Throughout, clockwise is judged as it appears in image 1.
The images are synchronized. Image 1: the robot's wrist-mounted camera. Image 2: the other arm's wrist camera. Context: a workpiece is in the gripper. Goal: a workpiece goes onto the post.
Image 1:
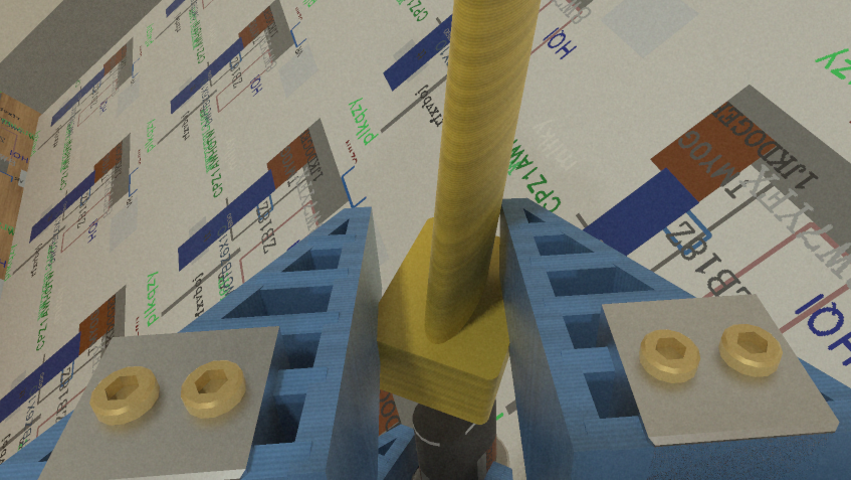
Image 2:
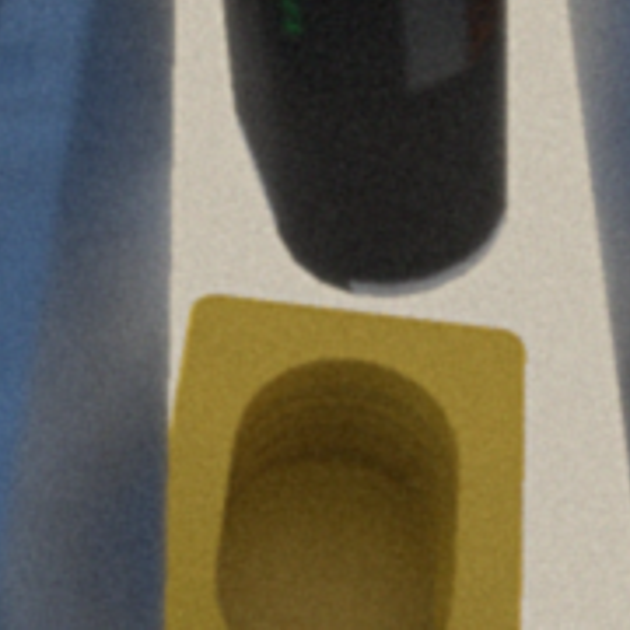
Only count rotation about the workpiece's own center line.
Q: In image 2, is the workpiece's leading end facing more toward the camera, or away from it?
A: Toward

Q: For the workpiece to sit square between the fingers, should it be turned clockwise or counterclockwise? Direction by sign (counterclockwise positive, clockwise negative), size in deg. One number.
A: 22.5
